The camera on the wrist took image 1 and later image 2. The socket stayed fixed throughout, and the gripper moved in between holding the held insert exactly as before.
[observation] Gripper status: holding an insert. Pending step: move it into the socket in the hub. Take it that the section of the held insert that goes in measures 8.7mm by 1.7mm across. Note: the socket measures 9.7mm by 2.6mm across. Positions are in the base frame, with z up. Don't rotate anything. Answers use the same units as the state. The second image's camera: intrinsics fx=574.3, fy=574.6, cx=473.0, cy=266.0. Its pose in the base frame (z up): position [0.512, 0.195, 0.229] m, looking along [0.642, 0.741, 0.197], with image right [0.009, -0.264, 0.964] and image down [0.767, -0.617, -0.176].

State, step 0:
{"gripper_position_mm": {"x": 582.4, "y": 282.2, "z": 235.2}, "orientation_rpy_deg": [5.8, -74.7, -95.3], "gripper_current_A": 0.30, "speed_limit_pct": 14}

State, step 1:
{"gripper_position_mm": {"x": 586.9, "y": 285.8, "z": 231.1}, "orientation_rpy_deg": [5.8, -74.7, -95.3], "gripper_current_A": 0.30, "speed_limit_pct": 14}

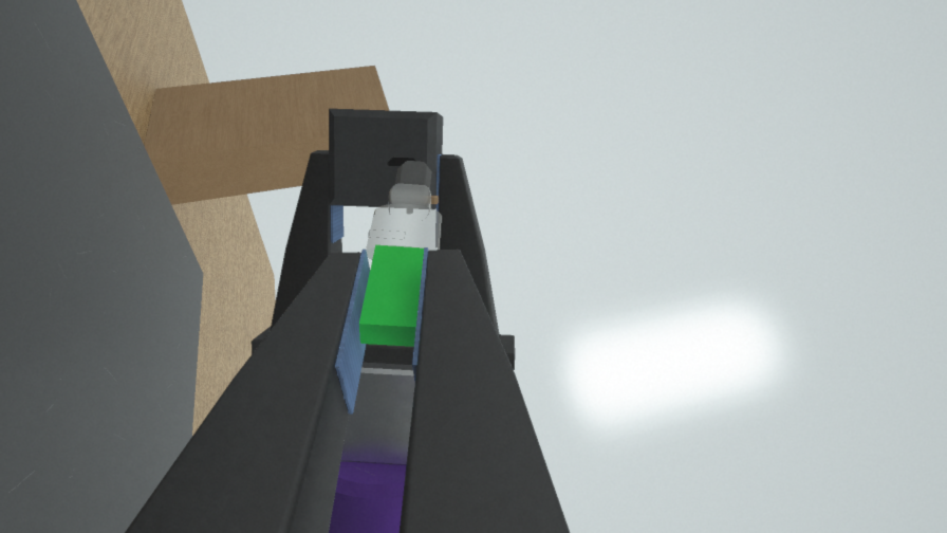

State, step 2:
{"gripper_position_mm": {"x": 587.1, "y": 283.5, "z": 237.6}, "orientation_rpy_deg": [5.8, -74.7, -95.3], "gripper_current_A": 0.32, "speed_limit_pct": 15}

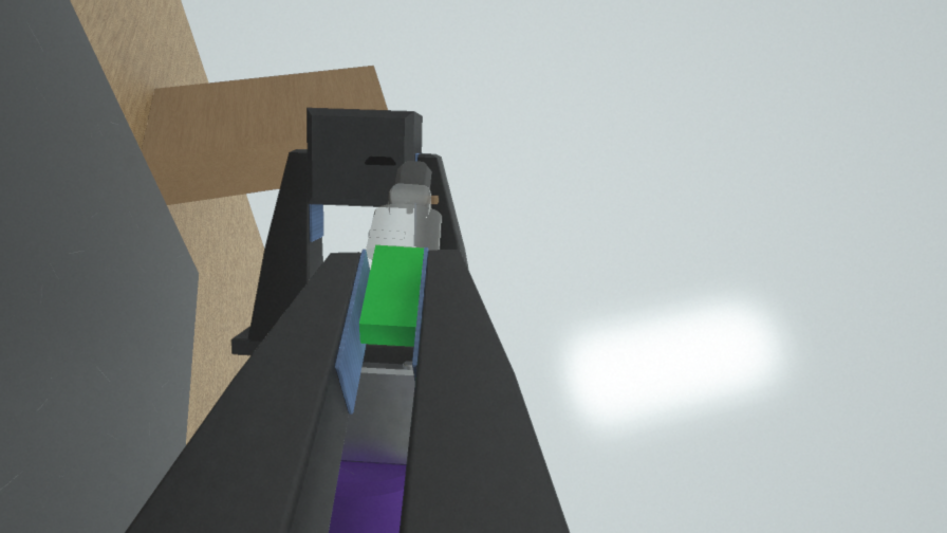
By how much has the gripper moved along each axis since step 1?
{"x": 0.2, "y": -2.3, "z": 6.5}
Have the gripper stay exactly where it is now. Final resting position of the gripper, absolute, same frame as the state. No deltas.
{"x": 587.1, "y": 283.5, "z": 237.6}
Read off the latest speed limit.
15%
